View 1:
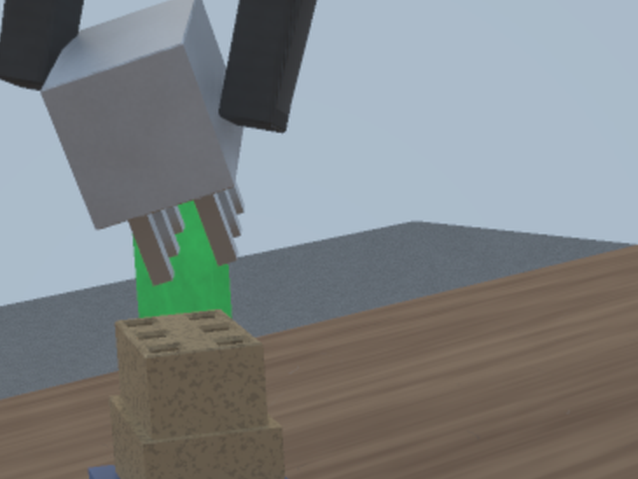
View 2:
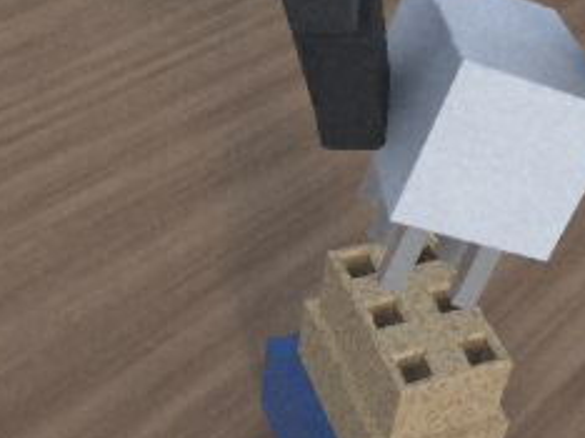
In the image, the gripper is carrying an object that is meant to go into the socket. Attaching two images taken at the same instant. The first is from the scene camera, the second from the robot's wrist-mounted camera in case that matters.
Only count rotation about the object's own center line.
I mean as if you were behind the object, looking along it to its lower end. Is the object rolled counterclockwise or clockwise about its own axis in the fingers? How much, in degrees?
Counterclockwise, 13.8 degrees

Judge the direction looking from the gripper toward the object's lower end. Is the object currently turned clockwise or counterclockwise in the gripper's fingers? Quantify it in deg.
Counterclockwise, 13.8 degrees

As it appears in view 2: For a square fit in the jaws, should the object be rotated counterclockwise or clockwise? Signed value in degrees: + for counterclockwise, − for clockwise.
-13.8
